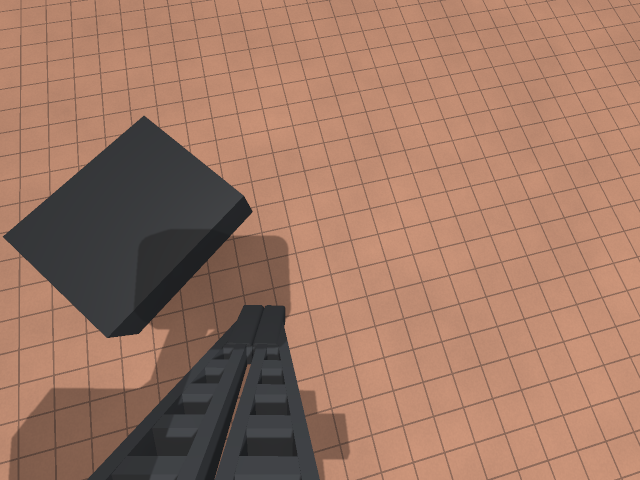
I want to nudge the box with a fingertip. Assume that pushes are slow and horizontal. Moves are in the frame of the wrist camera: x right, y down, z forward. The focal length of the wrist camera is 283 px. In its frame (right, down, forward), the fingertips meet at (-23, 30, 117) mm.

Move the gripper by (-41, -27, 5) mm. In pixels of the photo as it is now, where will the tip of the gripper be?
(172, 248)

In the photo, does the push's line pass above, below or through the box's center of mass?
Through it

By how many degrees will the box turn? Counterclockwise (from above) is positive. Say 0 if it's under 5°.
0

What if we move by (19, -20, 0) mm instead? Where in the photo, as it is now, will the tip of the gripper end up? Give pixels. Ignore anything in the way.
(311, 264)
